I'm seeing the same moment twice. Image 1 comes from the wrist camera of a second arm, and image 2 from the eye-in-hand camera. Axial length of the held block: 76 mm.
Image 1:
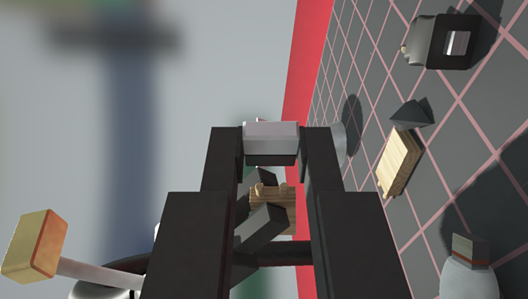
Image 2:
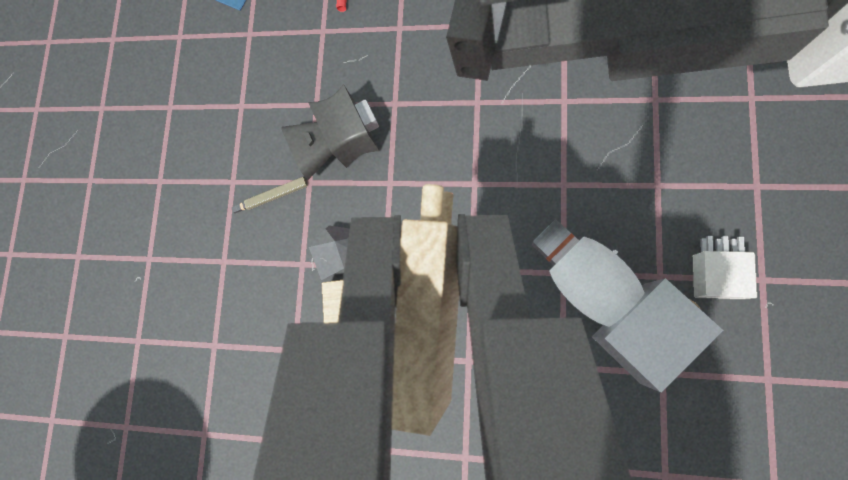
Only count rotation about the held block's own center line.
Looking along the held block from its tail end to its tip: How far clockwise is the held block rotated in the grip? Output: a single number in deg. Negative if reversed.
-14
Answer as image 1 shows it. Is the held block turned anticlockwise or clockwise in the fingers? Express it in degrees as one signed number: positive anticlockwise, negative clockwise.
-14
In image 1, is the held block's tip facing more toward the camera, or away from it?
Toward
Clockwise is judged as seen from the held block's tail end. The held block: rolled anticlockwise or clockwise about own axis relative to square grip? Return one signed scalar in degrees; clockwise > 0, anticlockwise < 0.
-14
